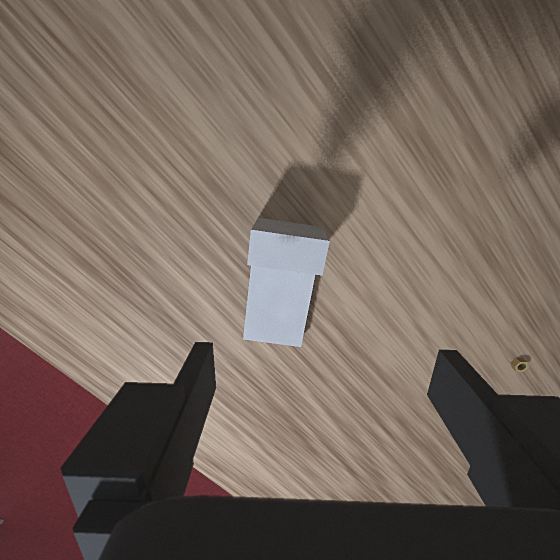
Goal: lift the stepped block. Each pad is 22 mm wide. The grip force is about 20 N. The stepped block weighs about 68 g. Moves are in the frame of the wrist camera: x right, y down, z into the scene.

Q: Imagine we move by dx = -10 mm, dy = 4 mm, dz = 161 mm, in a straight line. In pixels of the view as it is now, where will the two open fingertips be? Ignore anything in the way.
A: (242, 319) and (332, 322)

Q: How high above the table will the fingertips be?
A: -50 mm

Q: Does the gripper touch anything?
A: Yes

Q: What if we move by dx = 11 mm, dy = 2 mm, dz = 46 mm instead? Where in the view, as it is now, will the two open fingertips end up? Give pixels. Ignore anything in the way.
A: (252, 344) and (407, 349)

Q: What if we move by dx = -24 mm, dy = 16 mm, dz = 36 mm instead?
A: (185, 375) and (350, 380)

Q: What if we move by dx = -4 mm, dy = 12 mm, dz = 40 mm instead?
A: (225, 364) and (385, 369)
